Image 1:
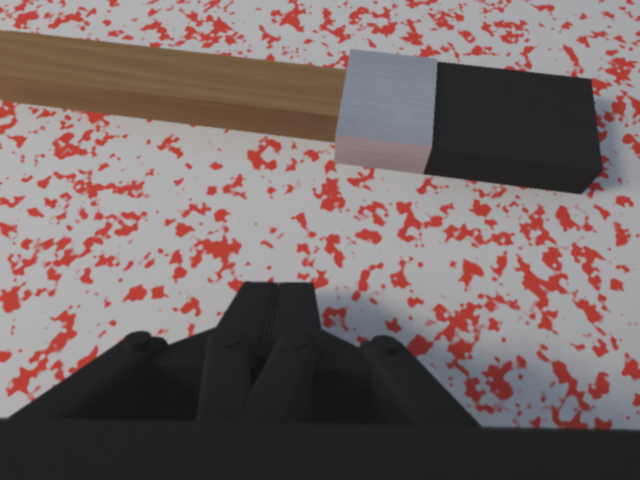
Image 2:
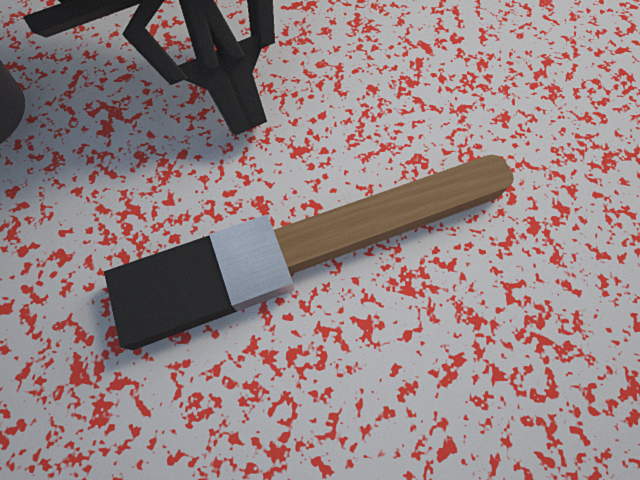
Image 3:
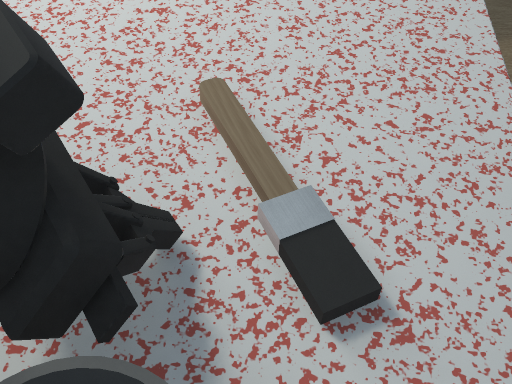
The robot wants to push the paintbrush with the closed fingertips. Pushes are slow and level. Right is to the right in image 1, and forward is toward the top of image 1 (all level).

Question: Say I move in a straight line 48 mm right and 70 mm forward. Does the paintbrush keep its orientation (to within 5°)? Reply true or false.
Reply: false
